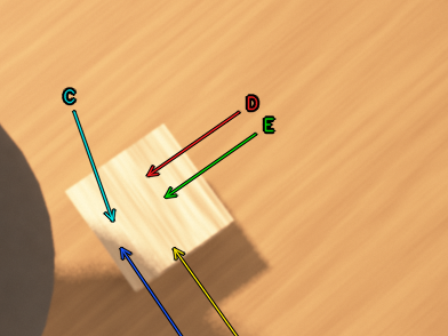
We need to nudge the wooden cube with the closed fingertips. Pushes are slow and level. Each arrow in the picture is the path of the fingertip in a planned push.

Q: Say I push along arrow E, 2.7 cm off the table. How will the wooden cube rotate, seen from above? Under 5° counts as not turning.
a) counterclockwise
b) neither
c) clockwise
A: b
